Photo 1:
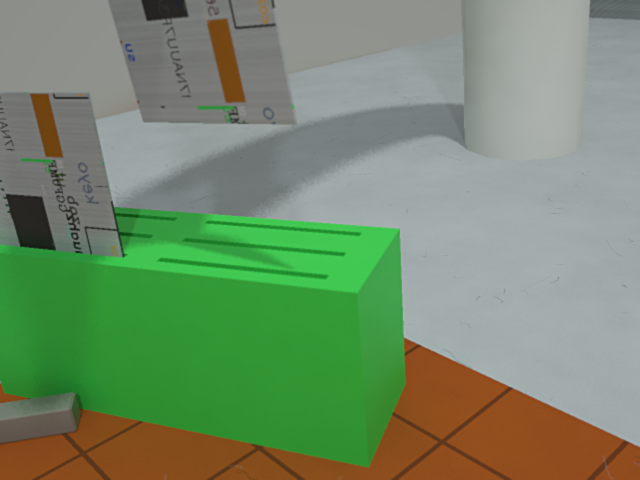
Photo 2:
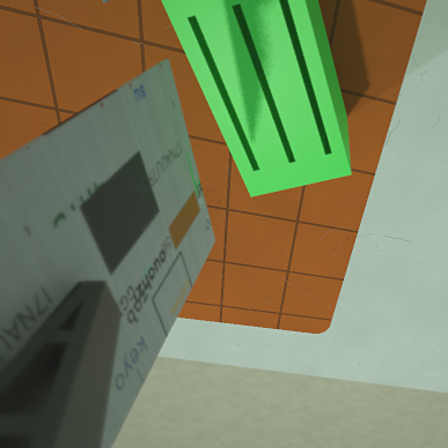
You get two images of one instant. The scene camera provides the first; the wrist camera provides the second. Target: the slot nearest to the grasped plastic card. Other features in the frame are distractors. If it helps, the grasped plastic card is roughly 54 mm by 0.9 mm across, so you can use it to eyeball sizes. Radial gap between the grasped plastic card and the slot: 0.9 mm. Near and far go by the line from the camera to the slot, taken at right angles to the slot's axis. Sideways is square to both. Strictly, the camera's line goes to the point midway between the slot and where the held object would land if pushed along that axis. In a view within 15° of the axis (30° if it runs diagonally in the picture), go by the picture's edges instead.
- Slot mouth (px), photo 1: [239, 267]
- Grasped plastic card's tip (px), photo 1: [214, 123]
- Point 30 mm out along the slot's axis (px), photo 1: [225, 171]
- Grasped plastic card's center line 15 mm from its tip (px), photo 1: [200, 67]
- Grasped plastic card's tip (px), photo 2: [193, 161]
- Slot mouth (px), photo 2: [227, 102]
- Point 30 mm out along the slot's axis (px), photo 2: [211, 138]
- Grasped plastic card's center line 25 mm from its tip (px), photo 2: [161, 203]
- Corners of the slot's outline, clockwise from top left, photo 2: [187, 17], [195, 15], [260, 169], [253, 171]
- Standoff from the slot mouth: 44 mm
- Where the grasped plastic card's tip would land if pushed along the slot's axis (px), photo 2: [222, 103]
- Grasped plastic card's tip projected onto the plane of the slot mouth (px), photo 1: [235, 271]
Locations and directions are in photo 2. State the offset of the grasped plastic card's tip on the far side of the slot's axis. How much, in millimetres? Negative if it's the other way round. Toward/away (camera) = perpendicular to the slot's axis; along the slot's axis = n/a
2
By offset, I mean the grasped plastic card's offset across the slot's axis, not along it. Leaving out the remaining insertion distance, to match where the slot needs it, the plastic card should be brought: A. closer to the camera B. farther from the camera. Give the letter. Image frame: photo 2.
A
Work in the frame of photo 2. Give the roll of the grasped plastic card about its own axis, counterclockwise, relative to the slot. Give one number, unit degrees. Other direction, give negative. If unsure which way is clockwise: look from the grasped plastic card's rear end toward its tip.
-11.9
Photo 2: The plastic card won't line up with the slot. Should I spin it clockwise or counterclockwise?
Spin it 11.9° counterclockwise.
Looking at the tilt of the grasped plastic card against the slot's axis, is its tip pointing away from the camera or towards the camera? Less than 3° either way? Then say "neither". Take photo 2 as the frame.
neither
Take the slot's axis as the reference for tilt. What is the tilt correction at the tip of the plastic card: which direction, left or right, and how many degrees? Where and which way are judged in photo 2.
Left, 5.4°
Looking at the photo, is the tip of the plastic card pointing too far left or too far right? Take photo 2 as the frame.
It's pointing too far right.
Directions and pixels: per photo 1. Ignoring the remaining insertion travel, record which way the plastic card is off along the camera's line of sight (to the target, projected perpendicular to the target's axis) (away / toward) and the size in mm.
Toward, 2 mm
